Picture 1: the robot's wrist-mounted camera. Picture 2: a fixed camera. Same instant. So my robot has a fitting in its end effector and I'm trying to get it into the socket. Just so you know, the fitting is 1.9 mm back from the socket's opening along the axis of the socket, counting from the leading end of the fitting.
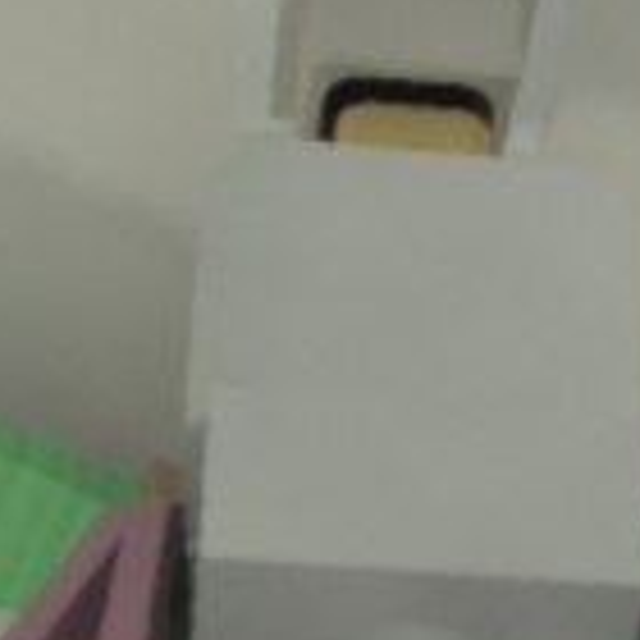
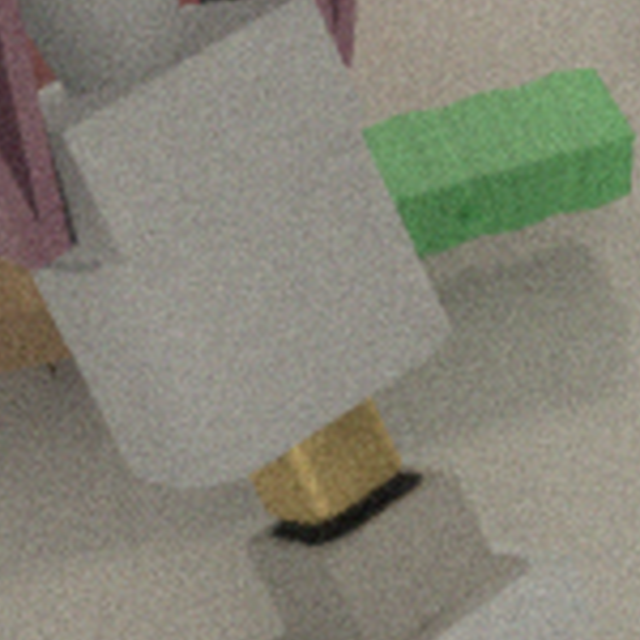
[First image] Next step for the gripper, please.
It's lined up and straight, so slide it straight in.
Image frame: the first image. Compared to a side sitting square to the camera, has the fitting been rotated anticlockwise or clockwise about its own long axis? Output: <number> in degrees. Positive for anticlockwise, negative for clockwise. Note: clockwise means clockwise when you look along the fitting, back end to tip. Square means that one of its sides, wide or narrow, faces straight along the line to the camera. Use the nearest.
-7
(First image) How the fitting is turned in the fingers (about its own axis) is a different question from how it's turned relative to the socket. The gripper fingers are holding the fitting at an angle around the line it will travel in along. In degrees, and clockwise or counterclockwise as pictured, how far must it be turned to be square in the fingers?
7 degrees, counterclockwise
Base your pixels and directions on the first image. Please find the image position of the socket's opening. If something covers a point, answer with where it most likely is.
(402, 140)
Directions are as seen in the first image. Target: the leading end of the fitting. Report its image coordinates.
(407, 157)
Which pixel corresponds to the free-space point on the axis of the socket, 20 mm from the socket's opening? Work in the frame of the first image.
(401, 345)
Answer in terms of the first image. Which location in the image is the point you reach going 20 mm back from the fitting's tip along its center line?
(406, 365)
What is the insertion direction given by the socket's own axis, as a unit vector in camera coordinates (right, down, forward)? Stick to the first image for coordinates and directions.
[0.00, -0.80, 0.61]
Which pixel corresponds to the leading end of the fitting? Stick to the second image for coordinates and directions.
(336, 490)
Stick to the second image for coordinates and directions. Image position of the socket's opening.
(346, 505)
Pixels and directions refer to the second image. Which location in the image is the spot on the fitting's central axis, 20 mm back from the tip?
(246, 305)
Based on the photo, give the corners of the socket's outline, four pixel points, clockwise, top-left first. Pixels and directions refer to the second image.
(265, 533), (362, 467), (428, 477), (329, 546)
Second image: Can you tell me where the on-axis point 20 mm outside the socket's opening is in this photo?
(256, 321)
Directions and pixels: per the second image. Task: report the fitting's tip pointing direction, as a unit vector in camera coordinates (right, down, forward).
[0.41, 0.87, 0.28]
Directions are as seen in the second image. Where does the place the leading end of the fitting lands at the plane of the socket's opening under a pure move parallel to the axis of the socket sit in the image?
(344, 507)
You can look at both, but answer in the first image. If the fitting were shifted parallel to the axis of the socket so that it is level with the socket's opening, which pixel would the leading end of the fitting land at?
(407, 139)
